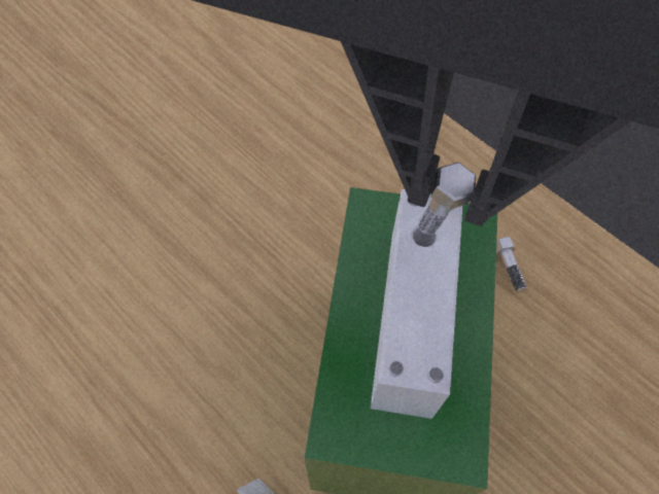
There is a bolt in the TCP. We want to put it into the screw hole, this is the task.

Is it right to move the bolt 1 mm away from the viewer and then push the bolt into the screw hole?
No. That move goes the wrong way. Swing the bolt's tail end 7 degrees to the left and 4 degrees away from the viewer, pivoting on its tip. Move the bolt 1 mm toward the viewer. Then guide it straight in.
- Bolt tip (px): (428, 225)
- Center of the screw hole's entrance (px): (424, 235)
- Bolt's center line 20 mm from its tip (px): (442, 202)
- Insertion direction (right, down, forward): [0.00, 0.45, 0.89]
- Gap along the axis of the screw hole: 7 mm
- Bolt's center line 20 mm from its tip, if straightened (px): (436, 196)
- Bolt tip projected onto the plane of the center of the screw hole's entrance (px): (425, 233)
